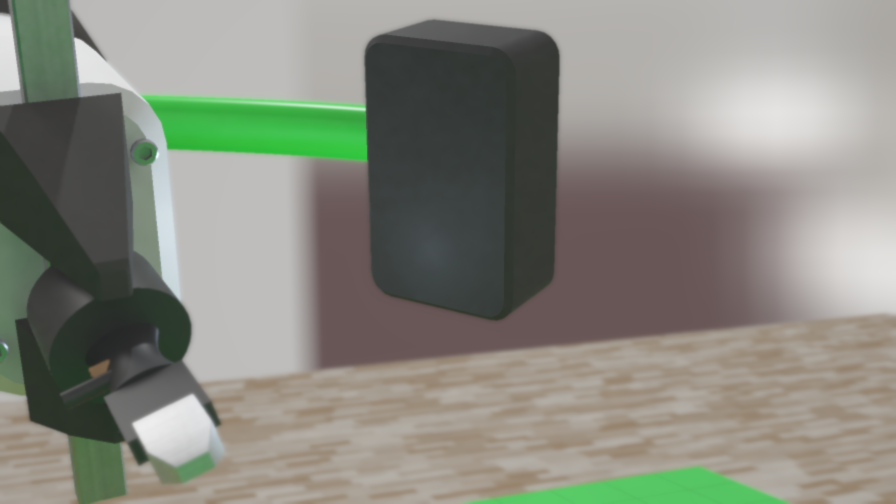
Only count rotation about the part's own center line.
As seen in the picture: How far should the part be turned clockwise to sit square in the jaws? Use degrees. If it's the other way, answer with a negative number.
16
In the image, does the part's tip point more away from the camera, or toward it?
Toward
